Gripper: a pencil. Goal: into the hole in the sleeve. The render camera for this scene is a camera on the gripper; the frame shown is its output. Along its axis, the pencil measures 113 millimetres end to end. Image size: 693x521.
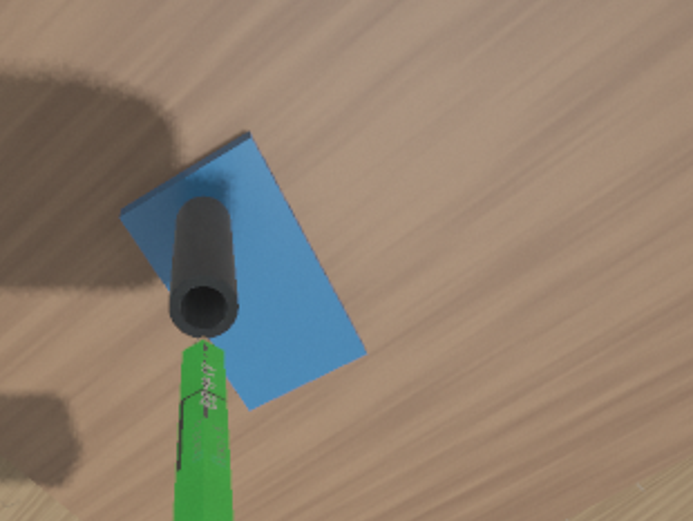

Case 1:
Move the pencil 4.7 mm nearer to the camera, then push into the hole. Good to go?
Not yet. Swing the pencil's tail end 3 deg further from the camera, pivoting on its leading end. Then make that move, and slide it straight in.
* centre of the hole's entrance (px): [203, 308]
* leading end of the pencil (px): [203, 337]
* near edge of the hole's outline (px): [203, 286]
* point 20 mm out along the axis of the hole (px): [203, 356]
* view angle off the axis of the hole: 26 deg
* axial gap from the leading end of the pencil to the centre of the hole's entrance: 3.6 mm
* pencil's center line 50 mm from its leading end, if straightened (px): [203, 495]
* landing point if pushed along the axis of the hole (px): [203, 329]
